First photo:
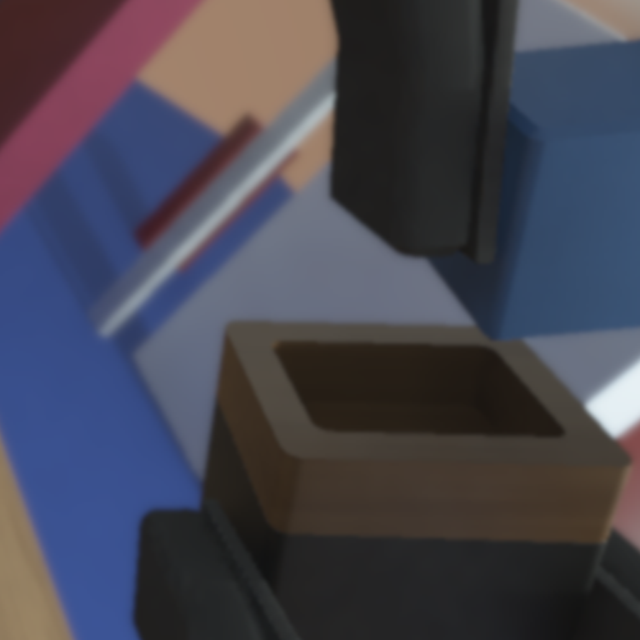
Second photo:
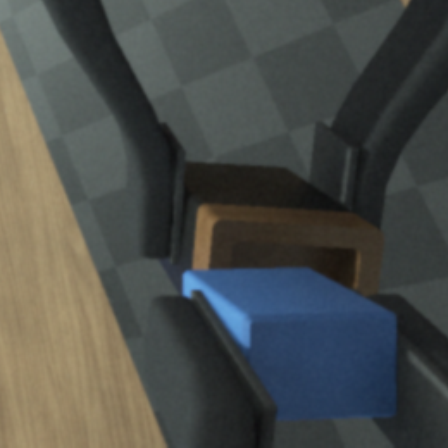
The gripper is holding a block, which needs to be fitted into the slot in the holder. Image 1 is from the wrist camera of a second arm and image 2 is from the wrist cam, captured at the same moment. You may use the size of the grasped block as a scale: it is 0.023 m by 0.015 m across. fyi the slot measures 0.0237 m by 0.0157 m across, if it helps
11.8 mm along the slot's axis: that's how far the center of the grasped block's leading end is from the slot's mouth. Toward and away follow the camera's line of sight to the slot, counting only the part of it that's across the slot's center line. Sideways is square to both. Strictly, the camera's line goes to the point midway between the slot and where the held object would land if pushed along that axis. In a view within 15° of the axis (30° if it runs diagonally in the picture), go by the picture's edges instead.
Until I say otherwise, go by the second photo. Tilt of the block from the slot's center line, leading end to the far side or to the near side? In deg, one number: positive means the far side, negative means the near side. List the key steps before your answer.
If it were straight, the block would be seen about 33° from end-on
It's seen about 32° from end-on
Its rear end leans 33 - 32 = 1° to the near side, so its leading end points to the far side
Answer: 1
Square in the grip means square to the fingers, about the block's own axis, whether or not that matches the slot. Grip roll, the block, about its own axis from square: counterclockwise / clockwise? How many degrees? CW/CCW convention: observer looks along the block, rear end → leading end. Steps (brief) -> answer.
Across its leading end, its midline runs from (246, 272) to (246, 350)
Square in the fingers, that would run from (246, 272) to (246, 350)
So it's rolled about 0°
Answer: 0°
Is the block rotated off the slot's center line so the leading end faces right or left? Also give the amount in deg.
9° left
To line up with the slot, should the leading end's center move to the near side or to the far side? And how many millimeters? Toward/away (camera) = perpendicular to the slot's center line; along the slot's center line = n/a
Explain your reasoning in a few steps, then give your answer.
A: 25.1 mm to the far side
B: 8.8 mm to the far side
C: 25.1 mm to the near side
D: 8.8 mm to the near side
The second photo: leading end at (246, 311), slot at (292, 285)
The first photo: leading end at (569, 285), slot at (409, 385)
Let g be the gap along the axis, d the offset away from the second photo's camera, and s the offset to the right in the second photo
s ≈ -9.3 mm
In the second photo it looks -1.5 mm out along the axis: 0.54 g + 0.84 d + 0.05 s = -1.5
In the first photo it looks 13.3 mm out along the axis: 0.86 g + 0.16 d - 0.49 s = 13.3
Solving: g = 11.8 mm, d = -8.8 mm
Answer: B
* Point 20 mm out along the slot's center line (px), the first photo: (450, 206)
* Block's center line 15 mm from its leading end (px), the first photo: (605, 150)
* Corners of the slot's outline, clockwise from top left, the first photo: (267, 340), (491, 345), (572, 438), (315, 431)
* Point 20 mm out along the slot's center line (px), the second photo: (347, 341)
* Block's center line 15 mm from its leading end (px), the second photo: (294, 347)
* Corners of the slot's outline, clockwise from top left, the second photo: (232, 240), (361, 249), (352, 329), (225, 320)
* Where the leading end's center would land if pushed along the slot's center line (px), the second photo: (222, 280)
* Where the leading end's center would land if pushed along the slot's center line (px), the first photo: (540, 388)
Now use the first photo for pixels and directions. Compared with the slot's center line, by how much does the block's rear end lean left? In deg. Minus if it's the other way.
1
